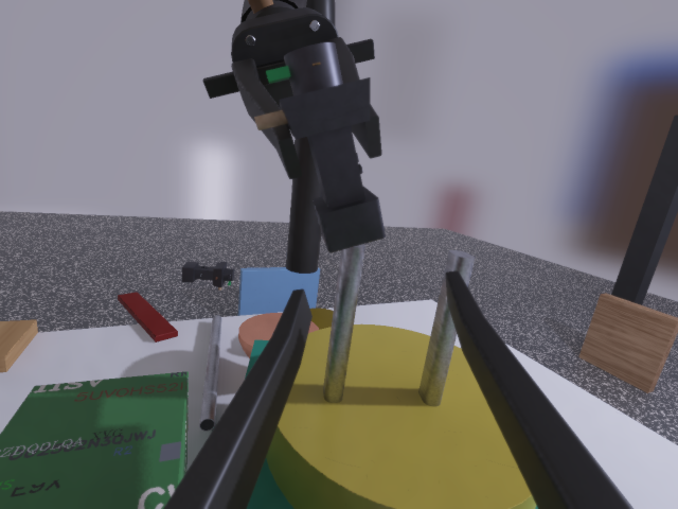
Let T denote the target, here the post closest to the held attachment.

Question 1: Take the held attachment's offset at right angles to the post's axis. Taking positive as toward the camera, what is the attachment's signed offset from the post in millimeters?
+7 mm
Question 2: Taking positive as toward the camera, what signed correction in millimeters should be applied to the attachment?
-7 mm
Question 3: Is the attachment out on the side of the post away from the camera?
No
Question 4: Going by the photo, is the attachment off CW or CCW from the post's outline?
It's off 3° CCW.
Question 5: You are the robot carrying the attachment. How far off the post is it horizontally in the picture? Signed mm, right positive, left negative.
-1 mm
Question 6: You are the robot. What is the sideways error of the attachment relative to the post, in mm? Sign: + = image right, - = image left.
-1 mm
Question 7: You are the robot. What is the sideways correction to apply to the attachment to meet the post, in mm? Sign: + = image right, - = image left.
+1 mm
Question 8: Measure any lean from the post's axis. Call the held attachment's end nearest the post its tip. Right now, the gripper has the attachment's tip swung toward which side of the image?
Right
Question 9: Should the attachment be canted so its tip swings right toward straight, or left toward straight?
Left
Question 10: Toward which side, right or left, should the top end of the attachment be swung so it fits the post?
right
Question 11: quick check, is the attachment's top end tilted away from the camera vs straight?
no
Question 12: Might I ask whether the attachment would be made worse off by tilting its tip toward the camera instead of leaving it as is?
No
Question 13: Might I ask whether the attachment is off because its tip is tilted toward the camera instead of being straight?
No
